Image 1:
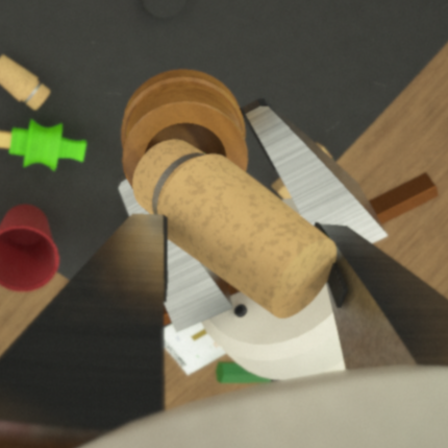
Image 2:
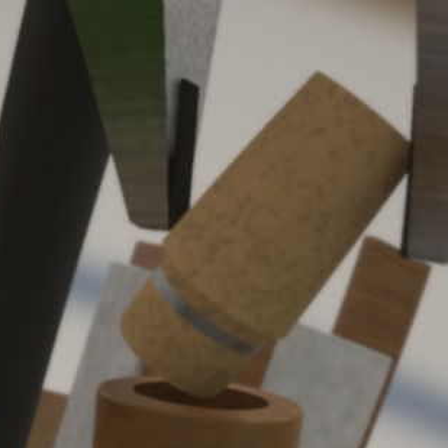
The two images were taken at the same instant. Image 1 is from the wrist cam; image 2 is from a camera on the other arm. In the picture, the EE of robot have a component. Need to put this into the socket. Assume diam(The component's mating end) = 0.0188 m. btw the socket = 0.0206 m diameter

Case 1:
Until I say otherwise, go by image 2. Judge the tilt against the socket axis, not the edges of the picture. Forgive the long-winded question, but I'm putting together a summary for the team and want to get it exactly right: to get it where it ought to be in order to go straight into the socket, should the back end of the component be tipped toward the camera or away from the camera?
Away
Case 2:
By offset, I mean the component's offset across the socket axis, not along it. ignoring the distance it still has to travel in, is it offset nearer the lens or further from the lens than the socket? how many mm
further from the lens, 1.0 mm
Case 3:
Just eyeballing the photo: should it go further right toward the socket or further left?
It should go further right.
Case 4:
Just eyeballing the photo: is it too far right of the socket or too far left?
It's too far left.
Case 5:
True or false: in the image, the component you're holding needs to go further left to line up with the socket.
False
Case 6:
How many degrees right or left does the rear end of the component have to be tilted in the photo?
31° left.
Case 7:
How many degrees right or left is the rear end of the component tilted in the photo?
31° right.
